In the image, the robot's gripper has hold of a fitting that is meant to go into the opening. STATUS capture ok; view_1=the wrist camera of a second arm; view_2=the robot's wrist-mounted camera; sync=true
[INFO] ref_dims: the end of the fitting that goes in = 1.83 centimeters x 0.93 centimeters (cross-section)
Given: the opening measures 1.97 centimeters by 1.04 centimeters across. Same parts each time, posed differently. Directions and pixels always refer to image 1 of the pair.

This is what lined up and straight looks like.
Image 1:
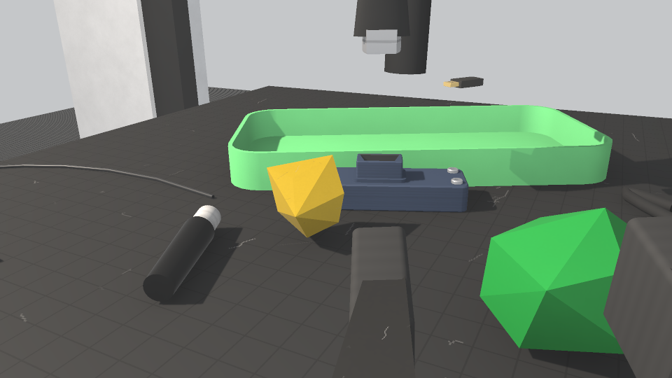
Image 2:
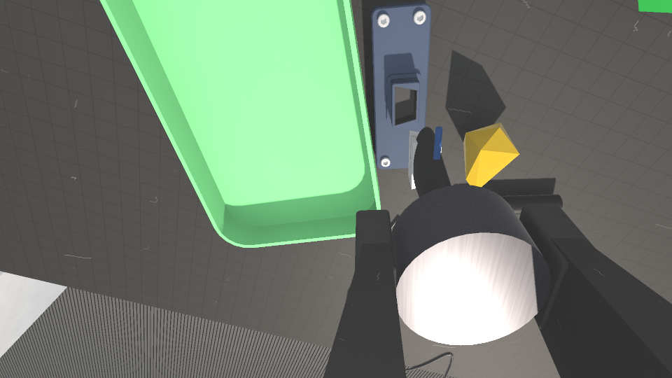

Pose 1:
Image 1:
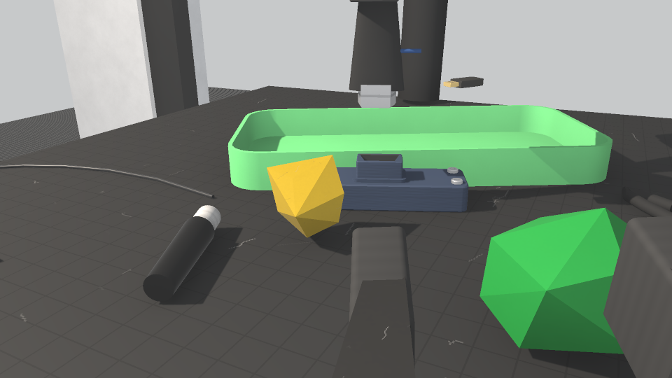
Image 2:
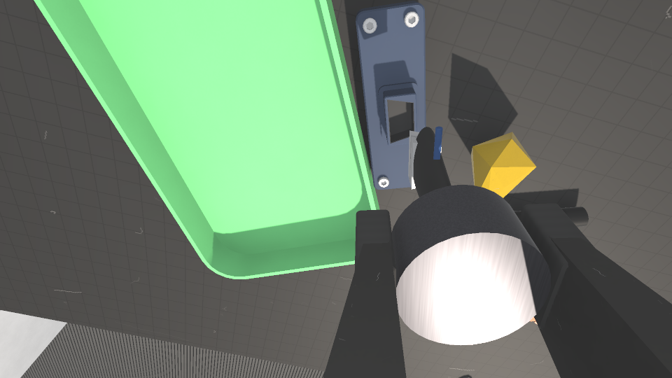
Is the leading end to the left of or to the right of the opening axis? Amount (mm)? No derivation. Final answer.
left, 2.1 mm
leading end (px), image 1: [376, 105]

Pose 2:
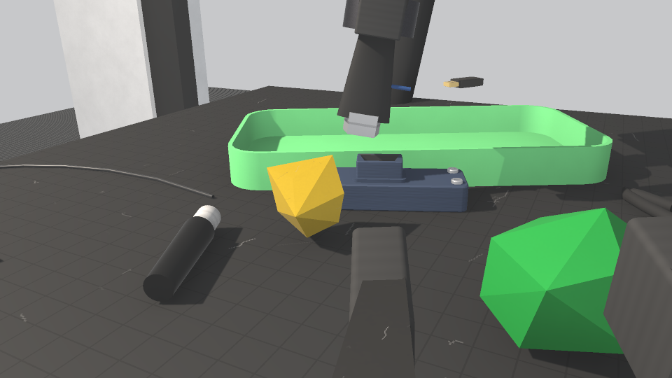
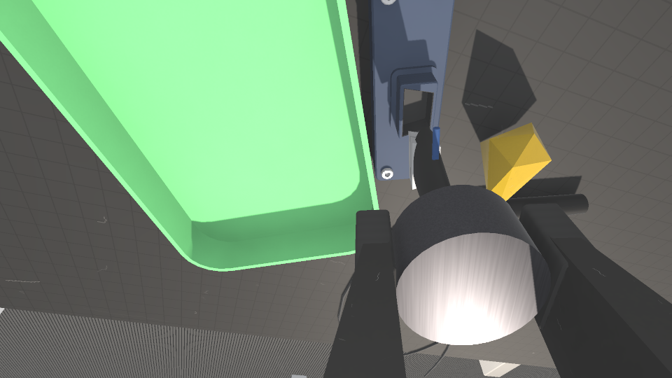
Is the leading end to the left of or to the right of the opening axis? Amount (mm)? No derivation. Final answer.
left, 9.7 mm
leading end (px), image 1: [360, 134]

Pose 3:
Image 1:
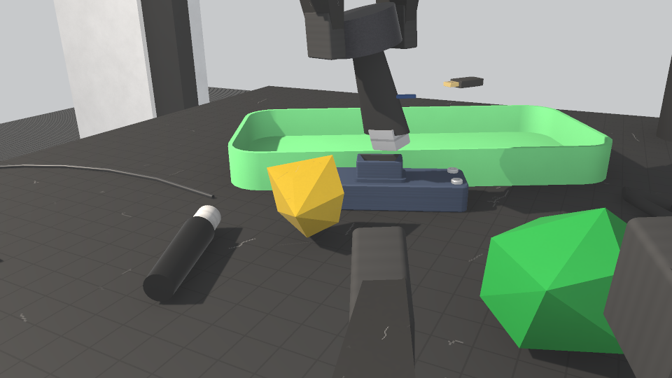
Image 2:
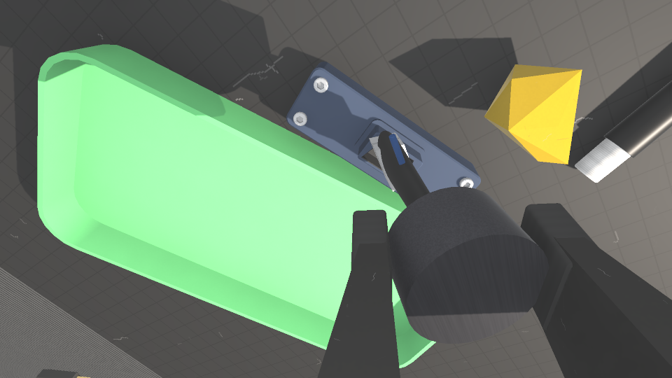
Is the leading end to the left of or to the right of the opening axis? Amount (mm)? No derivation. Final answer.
right, 4.9 mm
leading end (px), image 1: [389, 146]

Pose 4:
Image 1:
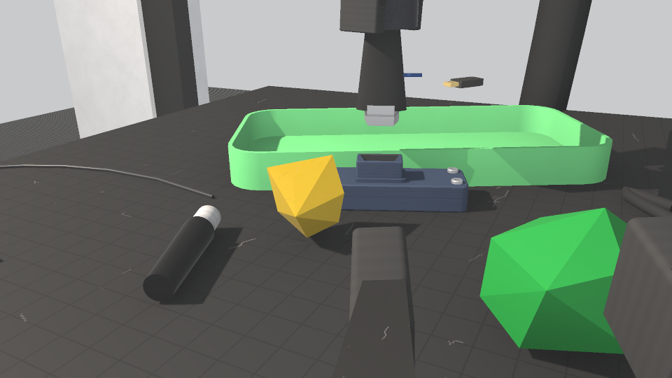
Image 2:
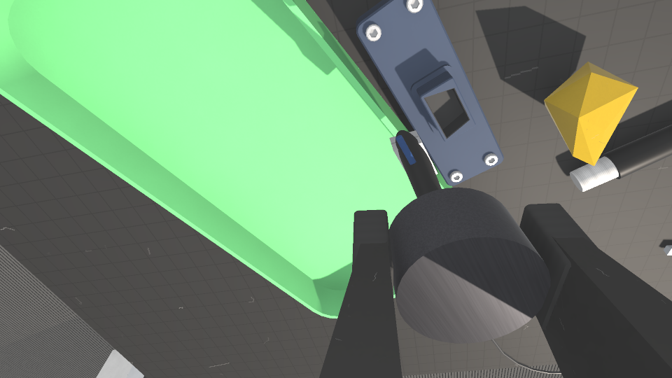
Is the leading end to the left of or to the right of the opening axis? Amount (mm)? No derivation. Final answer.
right, 0.4 mm
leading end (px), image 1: [380, 123]
